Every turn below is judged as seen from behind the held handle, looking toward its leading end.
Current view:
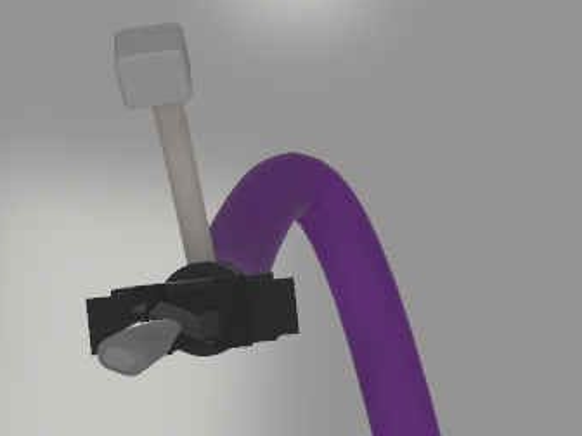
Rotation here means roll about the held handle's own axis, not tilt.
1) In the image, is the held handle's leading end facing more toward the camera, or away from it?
toward

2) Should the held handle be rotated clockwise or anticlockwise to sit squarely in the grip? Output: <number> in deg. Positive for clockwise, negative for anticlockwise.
26.2
